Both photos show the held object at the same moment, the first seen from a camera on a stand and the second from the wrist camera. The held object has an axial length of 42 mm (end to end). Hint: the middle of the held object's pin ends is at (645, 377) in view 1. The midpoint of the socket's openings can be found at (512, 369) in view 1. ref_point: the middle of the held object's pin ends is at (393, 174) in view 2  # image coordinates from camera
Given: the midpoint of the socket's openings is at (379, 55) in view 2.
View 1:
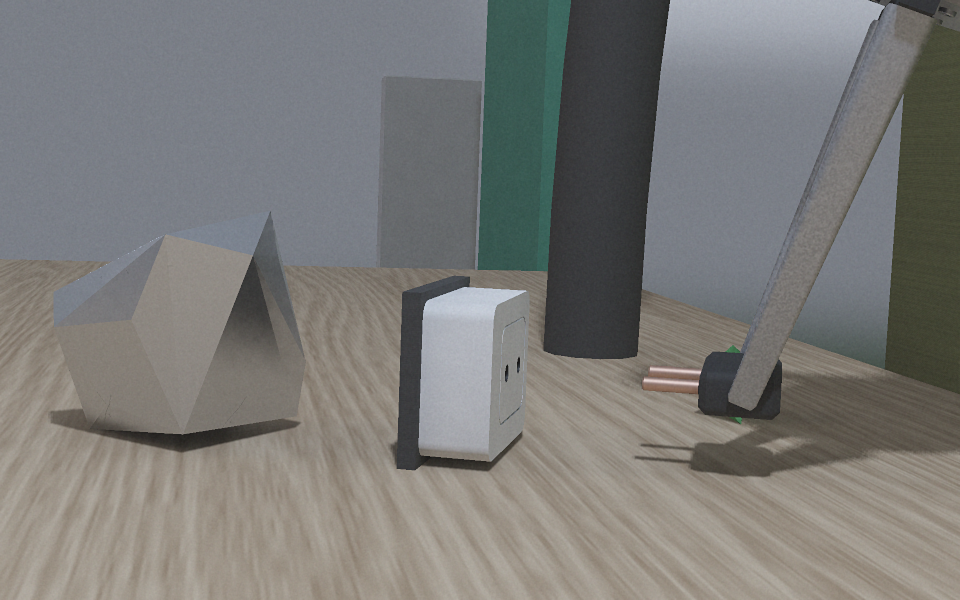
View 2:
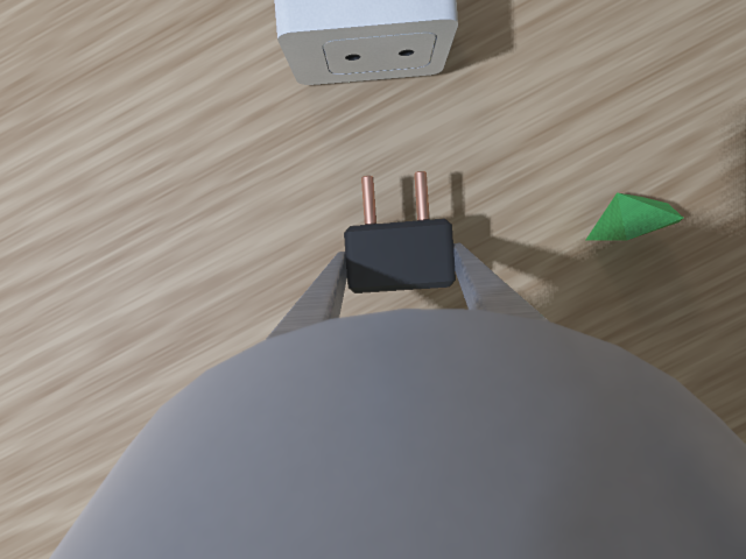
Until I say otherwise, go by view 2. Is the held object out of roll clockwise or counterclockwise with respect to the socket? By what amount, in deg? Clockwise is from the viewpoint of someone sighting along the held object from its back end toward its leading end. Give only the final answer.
Counterclockwise, 2 deg
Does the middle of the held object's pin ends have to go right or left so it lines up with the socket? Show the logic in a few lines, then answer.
Leading end at (393, 174), socket at (379, 55)
Gap along the axis ≈ 42.2 mm
Pushed straight in, it lands at (385, 54)
Its miss has a component of 5.8 px right
Scale that way ≈ 2.83 px/mm
Offset = 5.8 / 2.83 = 2.0 mm
Answer: Left
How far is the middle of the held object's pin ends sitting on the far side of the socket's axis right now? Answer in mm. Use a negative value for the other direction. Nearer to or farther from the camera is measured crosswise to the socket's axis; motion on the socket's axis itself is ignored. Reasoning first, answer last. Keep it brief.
View 2: leading end at (393, 174), socket at (379, 55)
View 1: leading end at (645, 377), socket at (512, 369)
Let g be the gap along the axis, d the offset away from view 2's camera, and s the offset to the right in view 2
s ≈ 2.0 mm
In view 2 it looks 39.2 mm out along the axis: 0.93 g + 0.37 d = 39.2
In view 1 it looks -0.4 mm across the axis (down is positive): 0.98 d - 0.19 s = -0.4
Solving: g = 42.2 mm, d = 0.0 mm
Answer: 0.0
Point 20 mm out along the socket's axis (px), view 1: (574, 373)
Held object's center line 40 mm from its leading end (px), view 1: (775, 386)
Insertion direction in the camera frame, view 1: [-0.97, -0.06, 0.22]
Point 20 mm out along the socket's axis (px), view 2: (383, 112)
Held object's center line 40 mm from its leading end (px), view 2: (401, 285)
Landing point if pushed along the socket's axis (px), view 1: (514, 367)
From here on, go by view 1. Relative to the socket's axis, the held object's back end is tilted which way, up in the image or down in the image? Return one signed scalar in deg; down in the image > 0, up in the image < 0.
0
